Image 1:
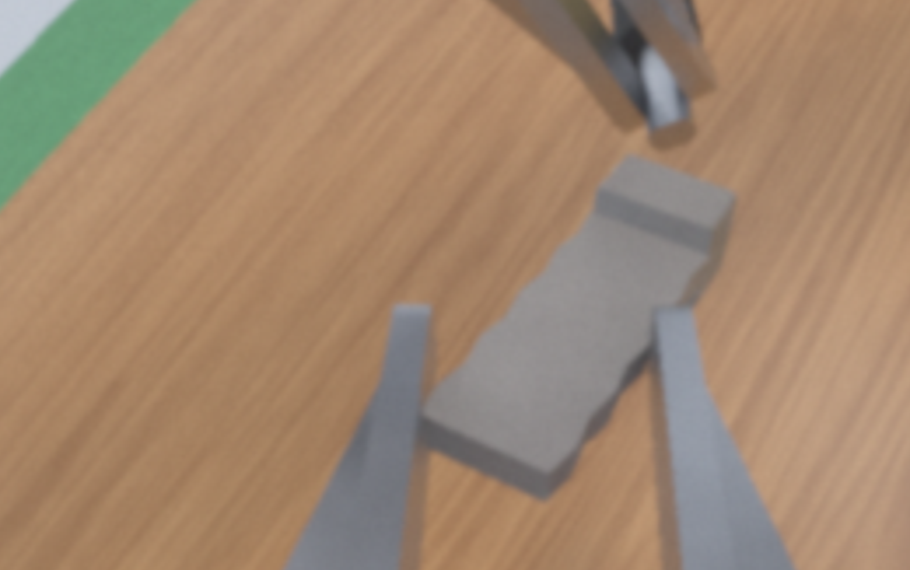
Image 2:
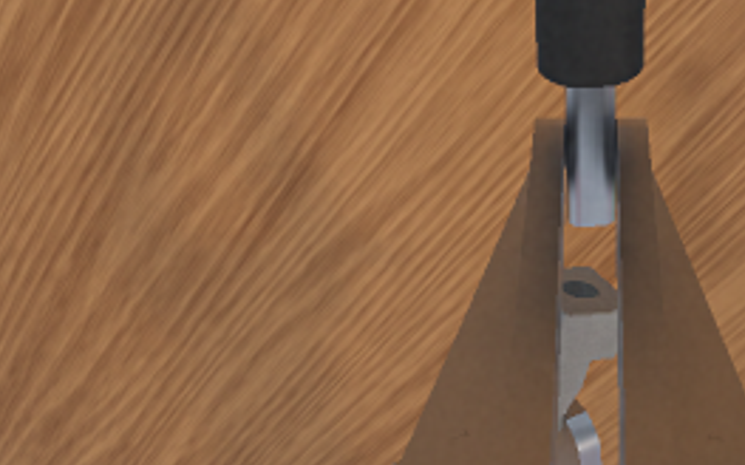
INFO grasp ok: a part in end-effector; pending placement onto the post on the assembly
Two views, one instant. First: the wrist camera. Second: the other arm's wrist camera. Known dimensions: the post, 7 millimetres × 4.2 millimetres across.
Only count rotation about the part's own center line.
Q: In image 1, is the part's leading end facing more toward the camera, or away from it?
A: away
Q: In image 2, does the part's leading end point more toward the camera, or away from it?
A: toward
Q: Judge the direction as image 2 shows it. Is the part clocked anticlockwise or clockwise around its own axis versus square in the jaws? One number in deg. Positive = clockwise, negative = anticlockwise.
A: -6
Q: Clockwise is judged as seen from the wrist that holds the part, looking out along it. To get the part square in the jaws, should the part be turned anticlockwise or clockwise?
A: anticlockwise
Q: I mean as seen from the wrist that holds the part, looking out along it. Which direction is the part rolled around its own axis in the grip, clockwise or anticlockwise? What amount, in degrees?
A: clockwise, 6 degrees
